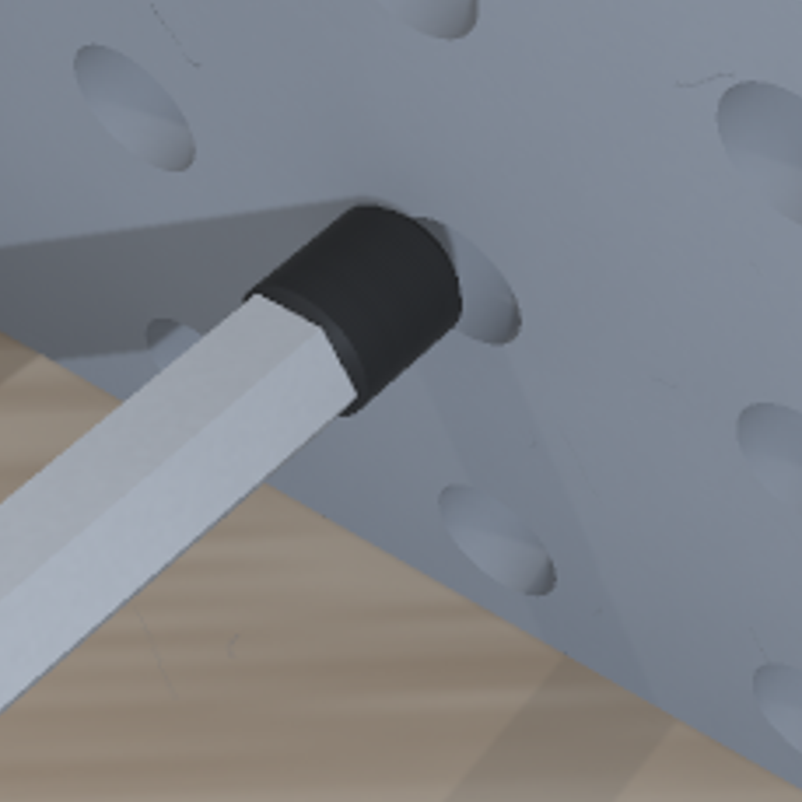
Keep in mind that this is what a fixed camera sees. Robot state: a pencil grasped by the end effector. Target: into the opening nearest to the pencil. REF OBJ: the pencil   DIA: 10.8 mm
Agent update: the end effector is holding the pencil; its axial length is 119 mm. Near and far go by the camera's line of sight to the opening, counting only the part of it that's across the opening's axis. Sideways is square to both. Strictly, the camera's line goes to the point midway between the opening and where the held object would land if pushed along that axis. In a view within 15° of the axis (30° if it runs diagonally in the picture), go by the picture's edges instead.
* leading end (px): (408, 262)
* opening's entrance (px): (456, 281)
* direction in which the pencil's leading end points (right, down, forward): [0.49, -0.56, 0.67]
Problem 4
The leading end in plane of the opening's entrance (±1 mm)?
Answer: yes
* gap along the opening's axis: 1 mm
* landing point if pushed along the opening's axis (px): (414, 256)
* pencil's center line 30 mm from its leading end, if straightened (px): (97, 549)
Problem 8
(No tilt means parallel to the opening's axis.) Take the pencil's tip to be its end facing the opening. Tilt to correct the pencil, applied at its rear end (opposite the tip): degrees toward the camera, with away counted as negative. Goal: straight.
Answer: -5.4°
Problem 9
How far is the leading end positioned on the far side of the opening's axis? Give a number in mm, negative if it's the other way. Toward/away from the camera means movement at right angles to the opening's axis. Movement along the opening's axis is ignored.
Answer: 2
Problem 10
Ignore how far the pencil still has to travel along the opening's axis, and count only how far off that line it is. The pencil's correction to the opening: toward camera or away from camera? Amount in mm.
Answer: Toward camera, 2 mm.
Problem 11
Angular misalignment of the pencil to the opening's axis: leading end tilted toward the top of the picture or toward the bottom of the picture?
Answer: down
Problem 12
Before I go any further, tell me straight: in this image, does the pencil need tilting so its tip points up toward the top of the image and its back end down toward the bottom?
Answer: Yes
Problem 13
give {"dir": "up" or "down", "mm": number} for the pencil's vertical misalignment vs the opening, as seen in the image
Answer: {"dir": "up", "mm": 3}
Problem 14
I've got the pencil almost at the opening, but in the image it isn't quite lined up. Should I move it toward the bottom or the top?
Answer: bottom
